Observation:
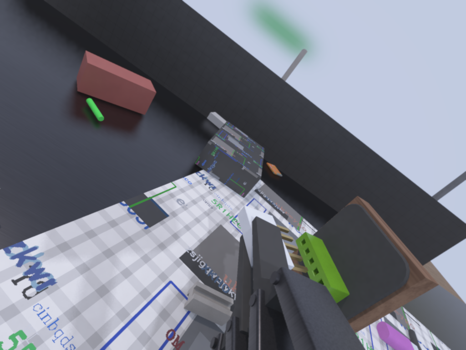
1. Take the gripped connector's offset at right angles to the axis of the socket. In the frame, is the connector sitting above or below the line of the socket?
Above
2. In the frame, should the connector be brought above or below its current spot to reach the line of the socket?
Below
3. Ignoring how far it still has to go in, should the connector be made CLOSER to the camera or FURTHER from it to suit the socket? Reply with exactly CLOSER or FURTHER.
CLOSER
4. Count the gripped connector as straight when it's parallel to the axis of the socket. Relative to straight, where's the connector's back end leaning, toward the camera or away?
It's leaning toward the camera.
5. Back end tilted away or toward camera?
toward
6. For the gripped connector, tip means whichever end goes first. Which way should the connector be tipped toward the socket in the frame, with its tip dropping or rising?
dropping
